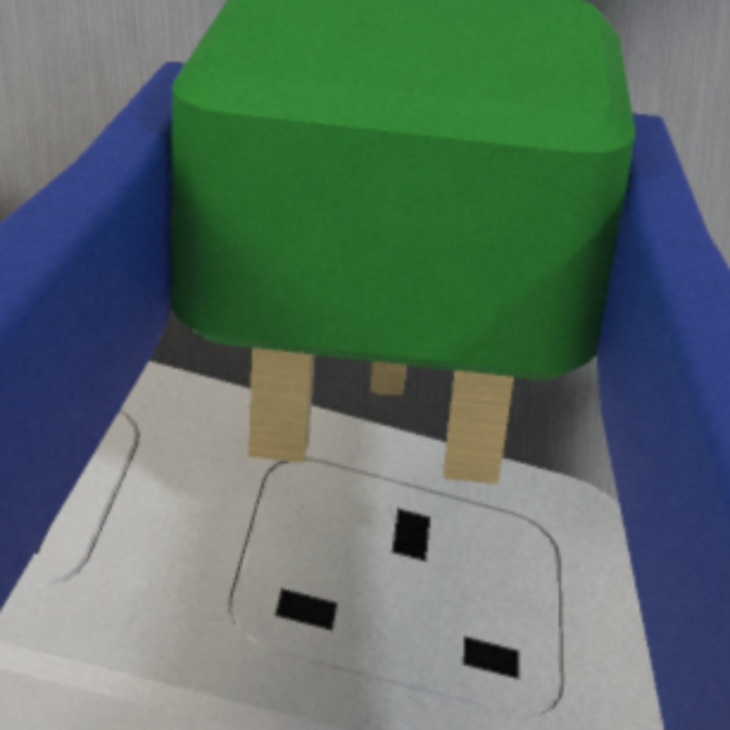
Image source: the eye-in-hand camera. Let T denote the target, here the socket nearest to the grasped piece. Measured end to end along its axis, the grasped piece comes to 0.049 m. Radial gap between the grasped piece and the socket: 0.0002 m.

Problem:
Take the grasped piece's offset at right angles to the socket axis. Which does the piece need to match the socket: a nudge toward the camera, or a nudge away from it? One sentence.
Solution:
It needs a nudge toward the camera.
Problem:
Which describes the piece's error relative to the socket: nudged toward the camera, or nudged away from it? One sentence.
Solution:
It's nudged away from the camera.
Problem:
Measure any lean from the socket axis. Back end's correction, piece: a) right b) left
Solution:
a
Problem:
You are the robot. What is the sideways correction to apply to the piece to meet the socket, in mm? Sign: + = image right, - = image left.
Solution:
+9 mm
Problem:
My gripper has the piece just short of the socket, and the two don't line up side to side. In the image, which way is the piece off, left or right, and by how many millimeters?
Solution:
Left, 9 mm
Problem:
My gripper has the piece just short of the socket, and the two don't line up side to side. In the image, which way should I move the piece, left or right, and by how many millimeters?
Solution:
Right, 9 mm
